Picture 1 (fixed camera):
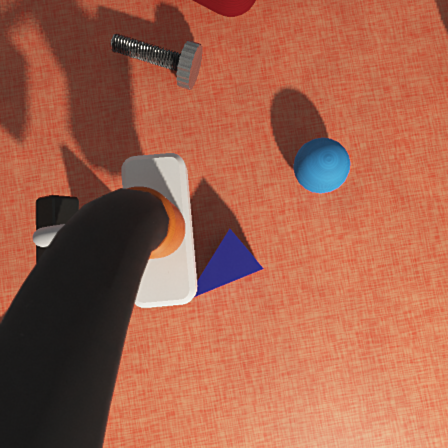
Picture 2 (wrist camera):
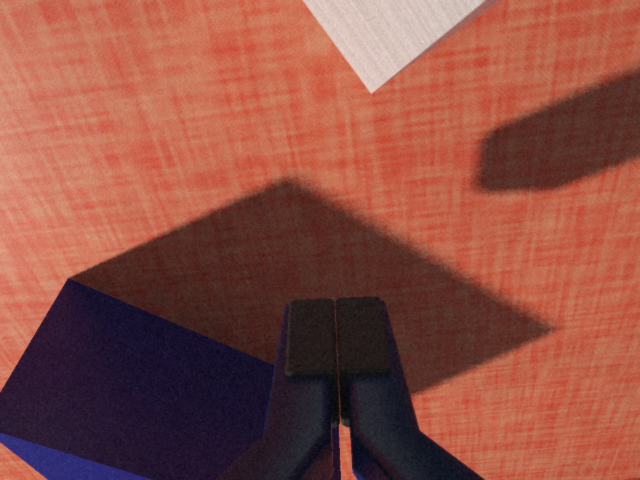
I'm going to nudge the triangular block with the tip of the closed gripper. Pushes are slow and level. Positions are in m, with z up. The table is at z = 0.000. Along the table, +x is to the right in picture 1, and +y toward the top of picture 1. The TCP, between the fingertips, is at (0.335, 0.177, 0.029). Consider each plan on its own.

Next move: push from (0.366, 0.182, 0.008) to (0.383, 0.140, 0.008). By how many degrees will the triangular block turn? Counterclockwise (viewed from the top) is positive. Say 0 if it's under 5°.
36

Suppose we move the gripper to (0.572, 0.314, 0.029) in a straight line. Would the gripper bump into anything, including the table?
Yes.

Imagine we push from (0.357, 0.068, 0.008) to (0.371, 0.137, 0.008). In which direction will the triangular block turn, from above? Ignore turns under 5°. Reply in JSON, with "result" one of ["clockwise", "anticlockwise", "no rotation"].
{"result": "clockwise"}

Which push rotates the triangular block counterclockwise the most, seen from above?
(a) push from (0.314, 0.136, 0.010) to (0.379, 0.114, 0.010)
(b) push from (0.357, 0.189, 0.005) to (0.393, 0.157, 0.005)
(a)

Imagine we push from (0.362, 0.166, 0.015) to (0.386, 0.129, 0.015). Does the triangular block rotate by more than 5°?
Yes.

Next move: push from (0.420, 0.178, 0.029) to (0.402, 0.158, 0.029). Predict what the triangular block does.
It slides along with almost no turn.

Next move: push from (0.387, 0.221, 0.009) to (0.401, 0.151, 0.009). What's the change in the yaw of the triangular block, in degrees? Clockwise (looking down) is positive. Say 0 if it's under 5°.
31

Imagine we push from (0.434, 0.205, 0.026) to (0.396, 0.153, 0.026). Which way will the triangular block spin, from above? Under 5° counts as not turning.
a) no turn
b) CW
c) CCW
a

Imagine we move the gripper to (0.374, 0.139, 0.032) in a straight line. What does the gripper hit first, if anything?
The triangular block

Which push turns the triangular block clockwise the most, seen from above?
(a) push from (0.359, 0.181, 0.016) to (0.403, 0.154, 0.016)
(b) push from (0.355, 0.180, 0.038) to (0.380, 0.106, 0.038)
(a)
